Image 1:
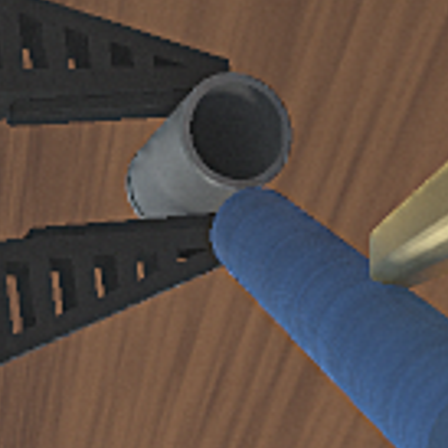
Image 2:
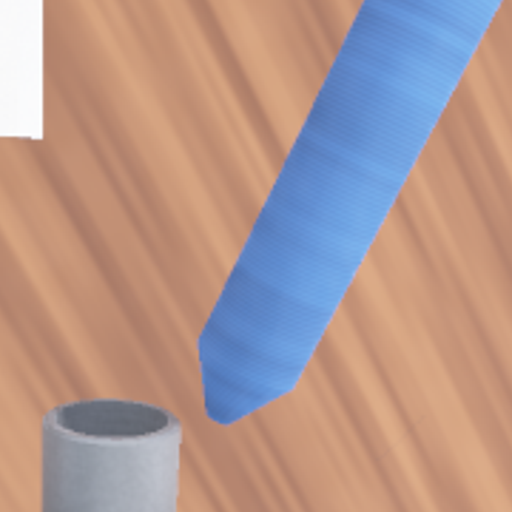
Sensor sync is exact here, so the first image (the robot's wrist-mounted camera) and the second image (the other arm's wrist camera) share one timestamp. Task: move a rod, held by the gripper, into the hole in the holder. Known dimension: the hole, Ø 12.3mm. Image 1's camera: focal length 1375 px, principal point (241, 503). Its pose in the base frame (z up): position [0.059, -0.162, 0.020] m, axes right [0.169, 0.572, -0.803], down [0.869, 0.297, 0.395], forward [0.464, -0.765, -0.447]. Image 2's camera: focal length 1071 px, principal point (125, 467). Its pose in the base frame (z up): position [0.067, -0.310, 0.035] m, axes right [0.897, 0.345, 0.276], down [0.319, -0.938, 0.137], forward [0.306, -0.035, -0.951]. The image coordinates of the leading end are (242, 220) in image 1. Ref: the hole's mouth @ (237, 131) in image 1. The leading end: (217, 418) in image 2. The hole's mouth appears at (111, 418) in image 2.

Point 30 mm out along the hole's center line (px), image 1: (313, 64)
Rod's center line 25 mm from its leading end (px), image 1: (298, 270)
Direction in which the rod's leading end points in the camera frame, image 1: [-0.25, -0.40, 0.88]
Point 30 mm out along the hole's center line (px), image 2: (119, 127)
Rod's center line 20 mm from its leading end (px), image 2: (305, 247)
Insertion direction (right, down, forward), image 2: [-0.03, 0.93, 0.36]
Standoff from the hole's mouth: 0.7 mm
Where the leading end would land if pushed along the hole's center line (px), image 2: (217, 424)
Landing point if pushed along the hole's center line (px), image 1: (240, 221)

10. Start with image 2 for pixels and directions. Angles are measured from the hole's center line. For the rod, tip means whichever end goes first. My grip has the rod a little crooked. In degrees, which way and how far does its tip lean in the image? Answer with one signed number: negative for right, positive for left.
22°

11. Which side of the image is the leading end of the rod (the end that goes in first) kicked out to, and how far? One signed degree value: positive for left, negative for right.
22°

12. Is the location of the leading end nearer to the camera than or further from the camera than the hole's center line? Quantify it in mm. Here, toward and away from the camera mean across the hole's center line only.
0.4 mm nearer

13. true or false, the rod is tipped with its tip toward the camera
false

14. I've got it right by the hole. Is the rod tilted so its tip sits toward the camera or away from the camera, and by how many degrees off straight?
Tip away from the camera, 2°
